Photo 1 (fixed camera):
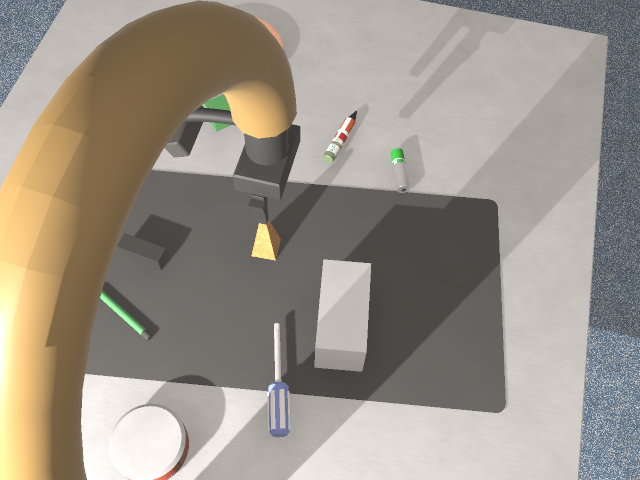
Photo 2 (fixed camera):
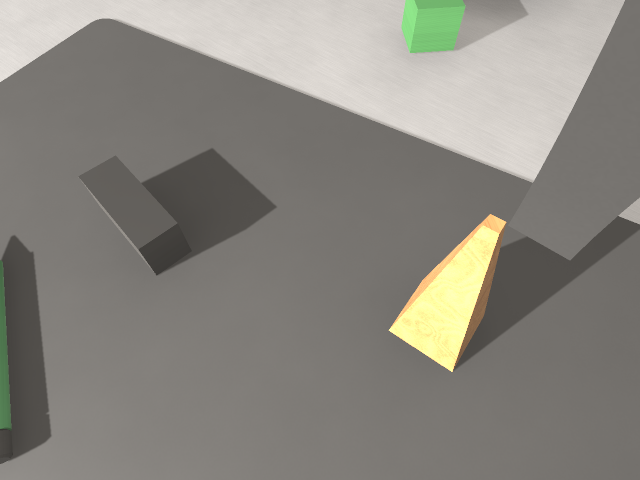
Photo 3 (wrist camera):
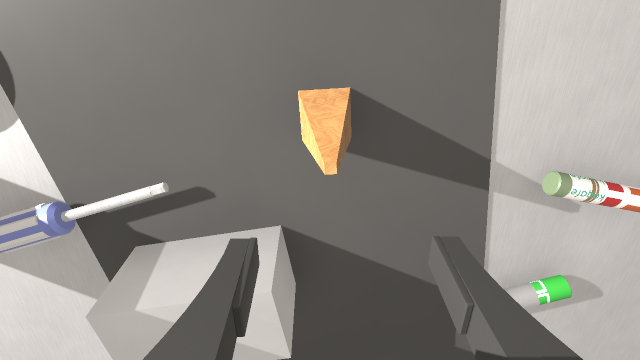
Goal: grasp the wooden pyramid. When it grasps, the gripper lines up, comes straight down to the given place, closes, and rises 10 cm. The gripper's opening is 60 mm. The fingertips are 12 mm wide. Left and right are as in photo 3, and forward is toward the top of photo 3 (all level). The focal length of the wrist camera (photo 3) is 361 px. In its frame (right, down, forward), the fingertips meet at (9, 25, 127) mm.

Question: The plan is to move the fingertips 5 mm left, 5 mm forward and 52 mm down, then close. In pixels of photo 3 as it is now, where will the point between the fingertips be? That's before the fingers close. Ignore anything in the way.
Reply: (325, 173)

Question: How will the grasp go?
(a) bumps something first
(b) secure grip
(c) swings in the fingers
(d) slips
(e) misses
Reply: b

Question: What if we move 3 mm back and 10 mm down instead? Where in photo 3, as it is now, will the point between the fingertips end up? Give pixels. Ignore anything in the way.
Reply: (342, 241)

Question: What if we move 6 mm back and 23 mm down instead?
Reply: (339, 227)

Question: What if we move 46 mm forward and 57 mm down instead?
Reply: (337, 83)

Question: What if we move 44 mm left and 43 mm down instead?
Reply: (240, 192)

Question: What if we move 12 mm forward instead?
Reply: (345, 222)

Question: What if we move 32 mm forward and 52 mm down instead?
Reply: (338, 117)

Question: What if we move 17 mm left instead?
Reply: (294, 250)
